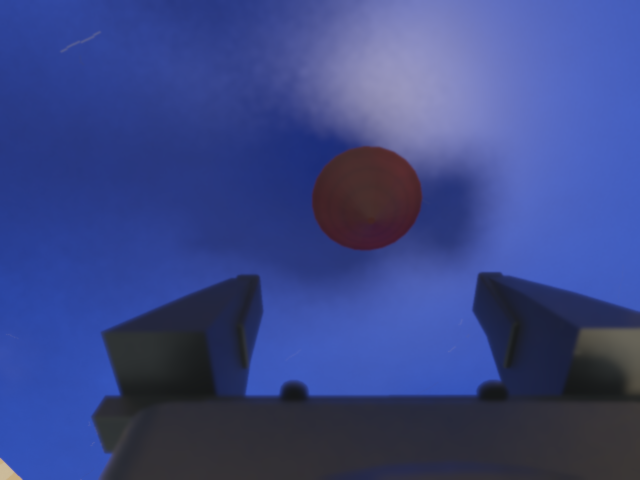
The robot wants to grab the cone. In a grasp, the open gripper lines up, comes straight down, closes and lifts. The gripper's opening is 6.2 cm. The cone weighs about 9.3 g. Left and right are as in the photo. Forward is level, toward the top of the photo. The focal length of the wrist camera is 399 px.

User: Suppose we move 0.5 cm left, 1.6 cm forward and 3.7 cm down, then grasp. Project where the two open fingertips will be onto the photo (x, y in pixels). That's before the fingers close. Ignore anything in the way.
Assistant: (262, 200) and (435, 197)

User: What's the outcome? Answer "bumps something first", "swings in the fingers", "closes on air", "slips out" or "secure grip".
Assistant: slips out

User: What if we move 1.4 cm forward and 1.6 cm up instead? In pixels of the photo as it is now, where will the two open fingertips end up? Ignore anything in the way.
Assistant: (246, 280) and (504, 277)

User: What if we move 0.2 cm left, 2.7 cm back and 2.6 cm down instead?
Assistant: (270, 317) and (434, 316)
